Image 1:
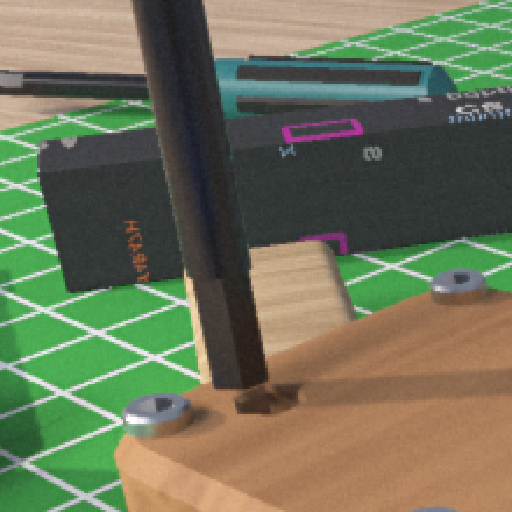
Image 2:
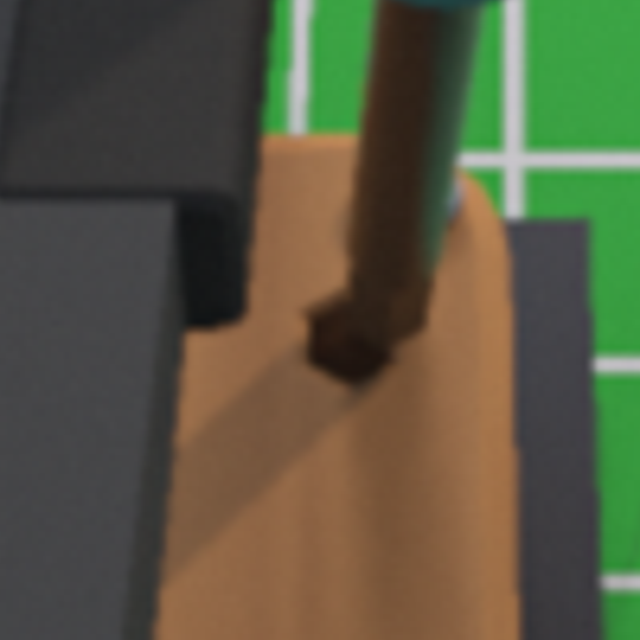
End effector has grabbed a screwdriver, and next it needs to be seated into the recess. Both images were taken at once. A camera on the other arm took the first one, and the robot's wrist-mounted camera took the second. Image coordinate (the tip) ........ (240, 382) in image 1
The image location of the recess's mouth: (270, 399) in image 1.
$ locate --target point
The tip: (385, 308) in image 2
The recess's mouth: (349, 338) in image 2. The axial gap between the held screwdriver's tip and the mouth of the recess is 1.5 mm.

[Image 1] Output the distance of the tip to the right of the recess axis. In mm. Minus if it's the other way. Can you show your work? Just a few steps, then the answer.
Tip at (240, 382), recess at (270, 399)
Gap along the axis ≈ 1.5 mm
Pushed straight in, it lands at (243, 397)
Its miss has a component of 25.4 px left
Scale that way ≈ 11.62 px/mm
Offset = 25.4 / 11.62 = 2.2 mm
So: -2.2
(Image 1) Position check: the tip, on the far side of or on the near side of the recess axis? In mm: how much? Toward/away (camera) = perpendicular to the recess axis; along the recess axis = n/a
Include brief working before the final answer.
Image 1: tip at (240, 382), recess at (270, 399)
Image 2: tip at (385, 308), recess at (349, 338)
Let g be the gap along the axis, d the offset away from image 1's camera, and s the offset to the right in image 1
s ≈ -2.2 mm
In image 1 it looks 1.9 mm out along the axis: 0.91 g + 0.41 d = 1.9
In image 2 it looks 2.3 mm across the axis (right is positive): 0.77 d - 0.63 s = 2.3
Solving: g = 1.6 mm, d = 1.2 mm
So: far side, 1.2 mm
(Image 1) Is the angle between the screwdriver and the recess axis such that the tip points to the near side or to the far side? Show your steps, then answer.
Tip at (240, 382)
30 mm back along its center line: (172, 26)
If it were straight, that would be at (171, 33)
The difference has a component of 9.0 px to the far side
At about 2.91 px/mm, that's 9.0 / 2.91 = 3.1 mm
Its top leans asin(3.1 / 30) = 6° that way, so its tip points to the near side
So: near side
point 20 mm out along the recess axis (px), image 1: (228, 178)
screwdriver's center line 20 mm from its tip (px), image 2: (404, 177)
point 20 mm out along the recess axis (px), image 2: (333, 189)
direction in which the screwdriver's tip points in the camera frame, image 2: [-0.09, 0.50, 0.86]
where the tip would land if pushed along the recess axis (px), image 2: (386, 318)
